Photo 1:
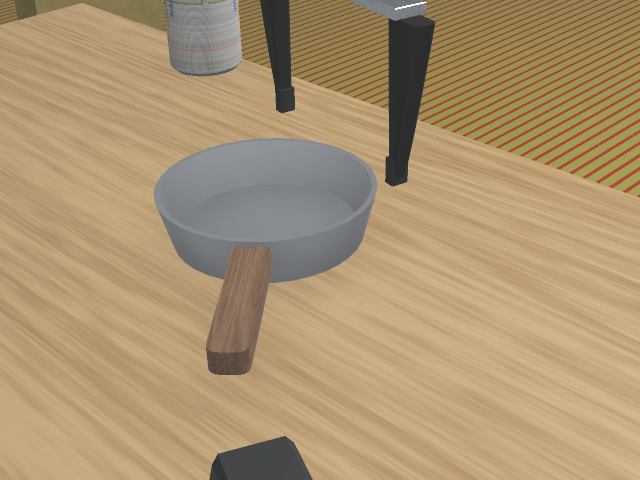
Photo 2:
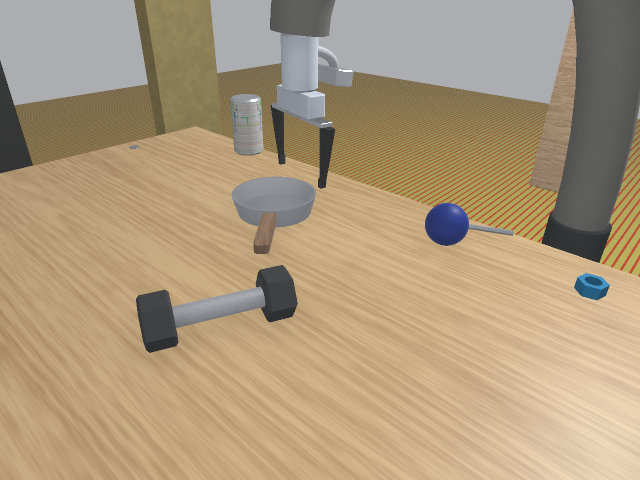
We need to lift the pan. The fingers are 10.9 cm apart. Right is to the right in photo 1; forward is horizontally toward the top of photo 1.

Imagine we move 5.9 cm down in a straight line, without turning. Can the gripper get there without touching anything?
Yes.
